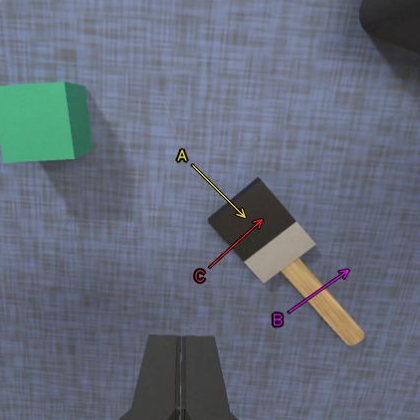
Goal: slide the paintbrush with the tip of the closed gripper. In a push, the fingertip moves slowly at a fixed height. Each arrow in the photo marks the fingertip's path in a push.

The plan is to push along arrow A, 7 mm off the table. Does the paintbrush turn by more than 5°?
No.
